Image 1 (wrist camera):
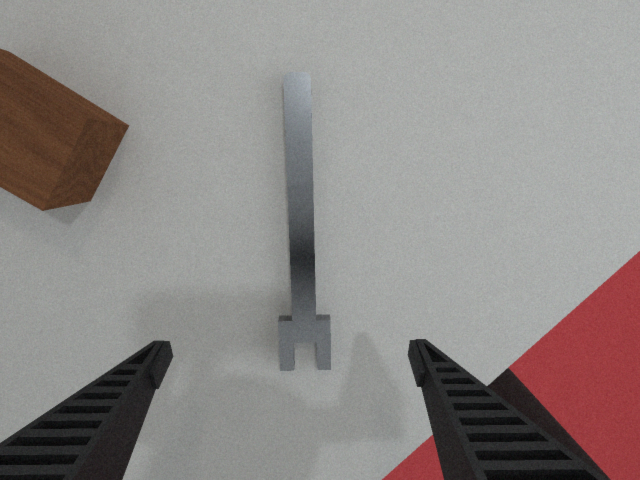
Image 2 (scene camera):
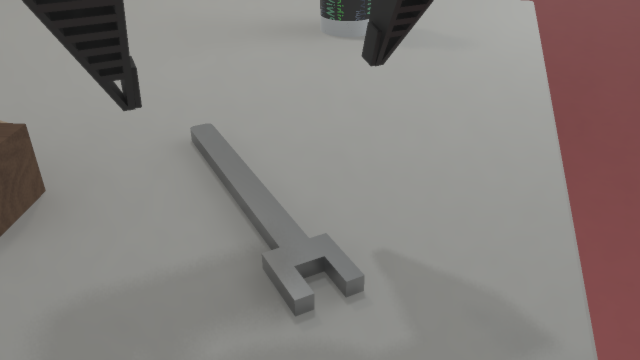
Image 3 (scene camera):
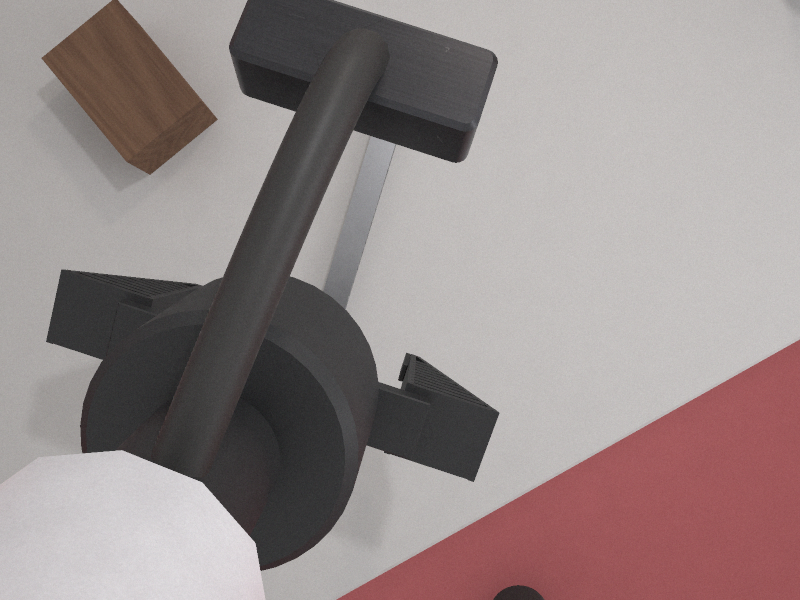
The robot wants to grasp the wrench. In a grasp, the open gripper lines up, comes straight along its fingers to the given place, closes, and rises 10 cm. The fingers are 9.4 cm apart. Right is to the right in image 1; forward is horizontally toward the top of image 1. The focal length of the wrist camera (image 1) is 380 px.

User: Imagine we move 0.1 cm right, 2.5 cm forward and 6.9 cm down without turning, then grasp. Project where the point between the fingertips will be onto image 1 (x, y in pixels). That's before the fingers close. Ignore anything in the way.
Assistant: (300, 246)

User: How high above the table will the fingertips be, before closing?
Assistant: 0.6 cm

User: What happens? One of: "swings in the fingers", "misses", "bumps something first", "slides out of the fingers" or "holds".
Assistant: holds

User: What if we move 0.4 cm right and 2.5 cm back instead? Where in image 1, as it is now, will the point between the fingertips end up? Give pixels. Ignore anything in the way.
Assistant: (302, 403)

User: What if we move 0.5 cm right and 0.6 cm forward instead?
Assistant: (302, 334)

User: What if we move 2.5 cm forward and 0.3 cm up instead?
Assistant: (289, 290)

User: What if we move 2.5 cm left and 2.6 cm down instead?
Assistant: (240, 320)
